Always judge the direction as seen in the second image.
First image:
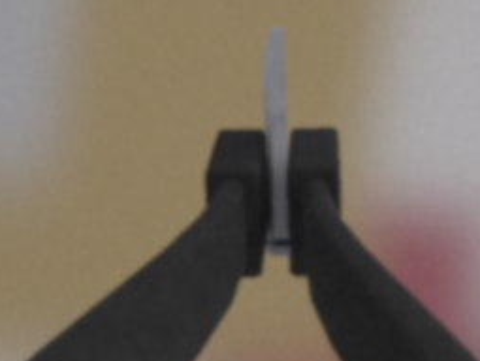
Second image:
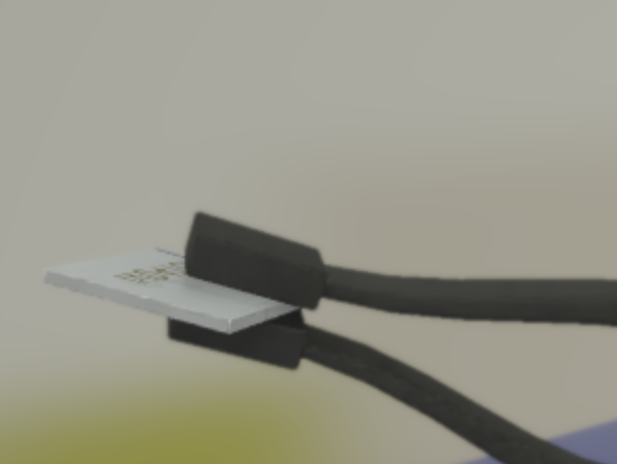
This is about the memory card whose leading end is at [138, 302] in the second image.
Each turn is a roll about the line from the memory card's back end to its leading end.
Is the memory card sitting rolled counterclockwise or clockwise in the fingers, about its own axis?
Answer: counterclockwise
